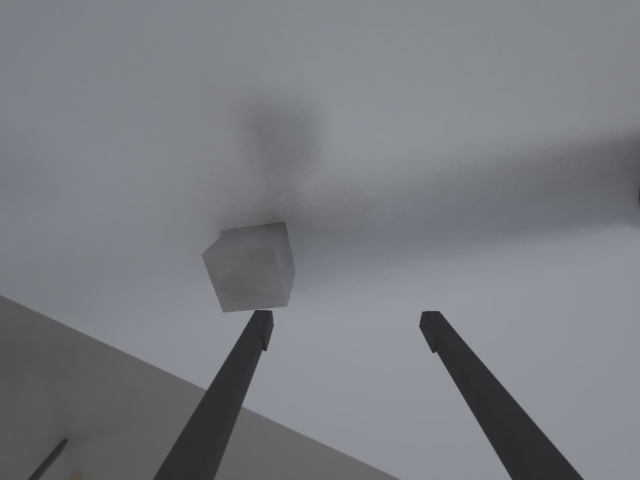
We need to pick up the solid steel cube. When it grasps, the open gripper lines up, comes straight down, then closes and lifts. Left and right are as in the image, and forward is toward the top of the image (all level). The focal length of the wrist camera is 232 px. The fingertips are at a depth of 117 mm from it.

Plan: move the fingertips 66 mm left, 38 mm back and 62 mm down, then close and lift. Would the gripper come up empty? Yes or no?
Yes
